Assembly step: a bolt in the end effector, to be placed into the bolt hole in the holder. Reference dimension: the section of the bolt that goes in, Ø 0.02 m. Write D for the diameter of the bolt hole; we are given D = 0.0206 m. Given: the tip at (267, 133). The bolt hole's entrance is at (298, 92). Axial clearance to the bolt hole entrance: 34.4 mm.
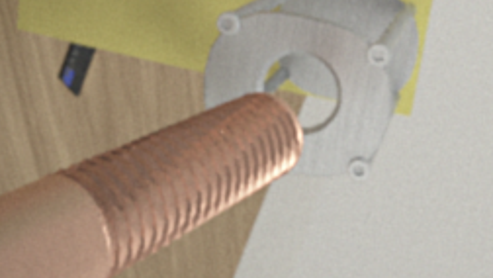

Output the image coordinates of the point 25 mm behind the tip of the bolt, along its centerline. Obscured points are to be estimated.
(199, 166)
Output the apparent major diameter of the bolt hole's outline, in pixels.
78
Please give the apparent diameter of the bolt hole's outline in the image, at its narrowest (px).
72
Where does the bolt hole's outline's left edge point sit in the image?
(261, 92)
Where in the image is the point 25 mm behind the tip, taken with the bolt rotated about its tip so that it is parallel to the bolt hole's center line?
(232, 172)
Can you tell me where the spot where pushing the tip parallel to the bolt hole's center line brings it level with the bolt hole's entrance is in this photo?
(303, 93)
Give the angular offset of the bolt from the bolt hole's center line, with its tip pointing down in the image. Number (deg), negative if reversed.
1
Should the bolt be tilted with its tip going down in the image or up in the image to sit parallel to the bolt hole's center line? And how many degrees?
1 degree up
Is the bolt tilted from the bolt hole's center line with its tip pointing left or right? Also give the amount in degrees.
17 degrees right
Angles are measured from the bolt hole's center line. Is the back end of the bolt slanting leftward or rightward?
It slants leftward.
